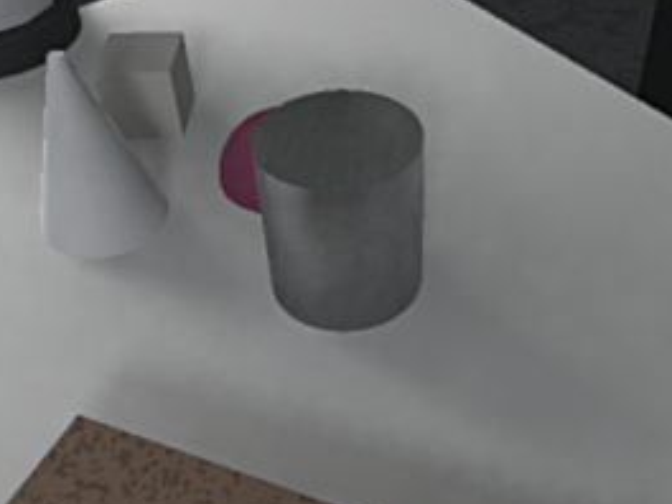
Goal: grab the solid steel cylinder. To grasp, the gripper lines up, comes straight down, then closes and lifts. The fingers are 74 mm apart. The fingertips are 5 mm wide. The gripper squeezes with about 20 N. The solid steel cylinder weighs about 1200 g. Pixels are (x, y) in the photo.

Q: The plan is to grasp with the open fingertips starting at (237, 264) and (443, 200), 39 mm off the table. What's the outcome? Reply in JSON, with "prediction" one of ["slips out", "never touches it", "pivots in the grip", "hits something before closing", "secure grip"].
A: {"prediction": "slips out"}
